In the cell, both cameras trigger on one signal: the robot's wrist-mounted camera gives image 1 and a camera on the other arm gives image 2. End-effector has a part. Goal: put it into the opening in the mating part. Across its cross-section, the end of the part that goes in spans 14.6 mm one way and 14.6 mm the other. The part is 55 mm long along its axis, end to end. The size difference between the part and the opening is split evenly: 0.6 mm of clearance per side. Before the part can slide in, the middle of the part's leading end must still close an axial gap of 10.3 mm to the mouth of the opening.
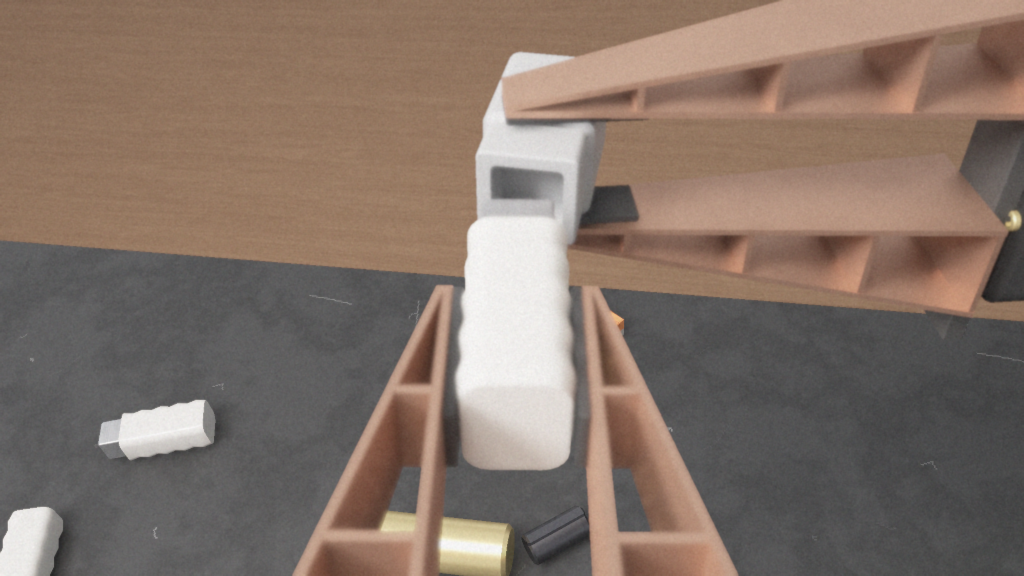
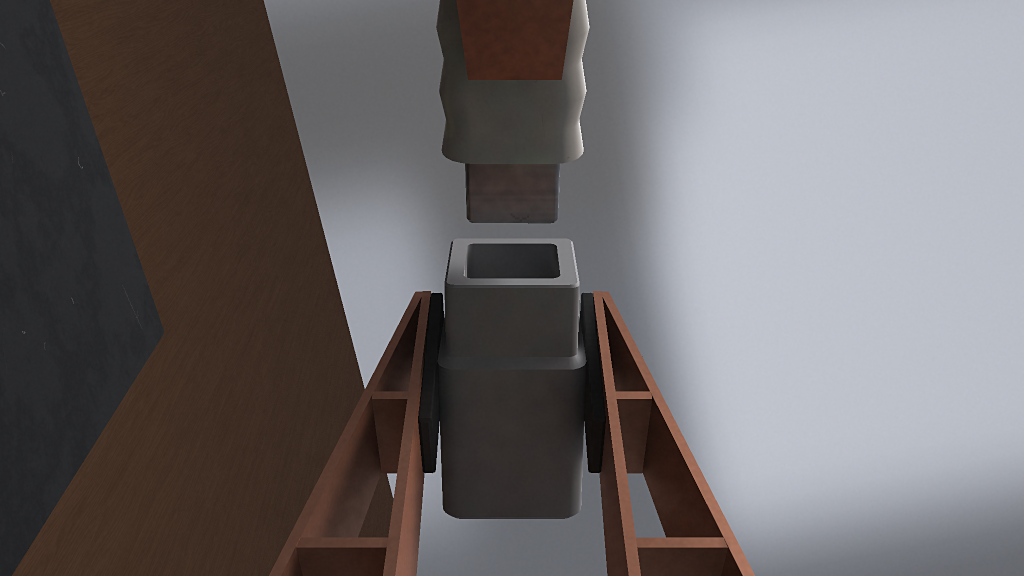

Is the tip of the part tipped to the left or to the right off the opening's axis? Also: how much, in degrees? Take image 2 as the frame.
0 deg
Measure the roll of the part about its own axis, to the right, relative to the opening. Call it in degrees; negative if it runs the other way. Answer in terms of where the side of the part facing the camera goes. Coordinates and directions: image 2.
0
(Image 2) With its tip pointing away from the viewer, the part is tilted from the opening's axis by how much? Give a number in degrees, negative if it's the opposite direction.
+10
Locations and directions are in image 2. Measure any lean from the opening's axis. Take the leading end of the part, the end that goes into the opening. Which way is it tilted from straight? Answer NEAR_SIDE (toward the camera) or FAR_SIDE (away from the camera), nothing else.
FAR_SIDE
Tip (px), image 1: (517, 227)
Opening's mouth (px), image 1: (526, 199)
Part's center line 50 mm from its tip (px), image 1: (516, 406)
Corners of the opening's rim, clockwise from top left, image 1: (489, 164), (564, 172), (561, 233), (490, 225)
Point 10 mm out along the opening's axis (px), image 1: (517, 227)
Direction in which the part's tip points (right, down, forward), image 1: [0.01, -0.64, 0.77]
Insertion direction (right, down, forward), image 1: [0.19, -0.63, 0.76]
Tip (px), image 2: (512, 202)
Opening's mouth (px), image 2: (512, 260)
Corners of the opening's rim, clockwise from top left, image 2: (467, 243), (556, 243), (560, 278), (463, 278)
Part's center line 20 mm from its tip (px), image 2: (512, 87)
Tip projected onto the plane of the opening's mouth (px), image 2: (512, 260)
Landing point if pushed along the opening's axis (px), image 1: (526, 199)
